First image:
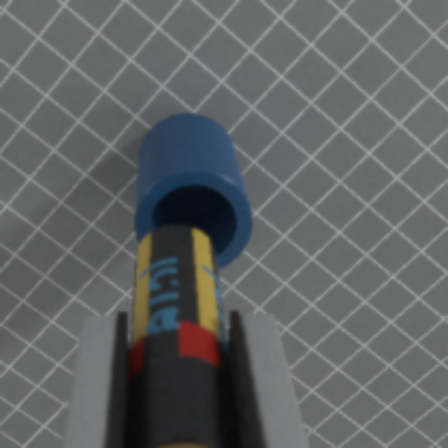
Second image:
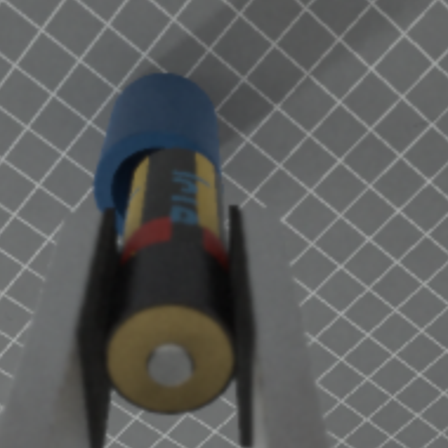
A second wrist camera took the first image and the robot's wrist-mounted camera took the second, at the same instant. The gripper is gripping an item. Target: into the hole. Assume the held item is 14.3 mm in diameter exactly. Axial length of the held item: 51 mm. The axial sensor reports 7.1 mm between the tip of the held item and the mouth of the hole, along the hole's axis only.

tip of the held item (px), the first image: (176, 259)
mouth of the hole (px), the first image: (193, 224)
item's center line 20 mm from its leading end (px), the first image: (178, 328)
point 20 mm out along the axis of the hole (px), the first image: (199, 279)
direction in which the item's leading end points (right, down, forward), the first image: [0.03, -0.42, 0.91]
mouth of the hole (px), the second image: (158, 191)
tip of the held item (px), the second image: (176, 190)
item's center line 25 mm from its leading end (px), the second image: (174, 257)
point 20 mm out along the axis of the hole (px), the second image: (153, 246)
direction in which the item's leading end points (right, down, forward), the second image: [-0.04, -0.44, 0.90]
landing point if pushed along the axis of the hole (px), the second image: (177, 173)
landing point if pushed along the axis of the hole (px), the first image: (175, 241)
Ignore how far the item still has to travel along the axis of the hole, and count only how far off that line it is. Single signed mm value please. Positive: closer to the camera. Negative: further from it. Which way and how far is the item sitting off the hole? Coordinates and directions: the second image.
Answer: 4
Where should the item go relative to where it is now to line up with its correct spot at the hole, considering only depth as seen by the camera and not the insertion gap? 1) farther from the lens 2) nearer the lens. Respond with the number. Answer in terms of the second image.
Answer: 1
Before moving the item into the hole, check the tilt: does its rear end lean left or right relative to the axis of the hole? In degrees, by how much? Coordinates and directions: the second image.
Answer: 0.0°
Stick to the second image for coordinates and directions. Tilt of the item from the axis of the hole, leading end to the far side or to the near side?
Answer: far side
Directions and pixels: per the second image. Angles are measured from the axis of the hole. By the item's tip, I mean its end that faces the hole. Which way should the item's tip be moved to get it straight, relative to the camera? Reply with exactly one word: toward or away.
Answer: toward
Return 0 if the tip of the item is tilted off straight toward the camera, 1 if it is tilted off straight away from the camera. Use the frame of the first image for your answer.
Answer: 0
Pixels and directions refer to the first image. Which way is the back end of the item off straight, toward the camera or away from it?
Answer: Away from the camera, by 2.8°.
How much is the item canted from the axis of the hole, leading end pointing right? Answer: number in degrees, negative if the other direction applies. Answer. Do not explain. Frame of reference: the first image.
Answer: 0.5
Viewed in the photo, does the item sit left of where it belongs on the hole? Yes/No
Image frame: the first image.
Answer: Yes
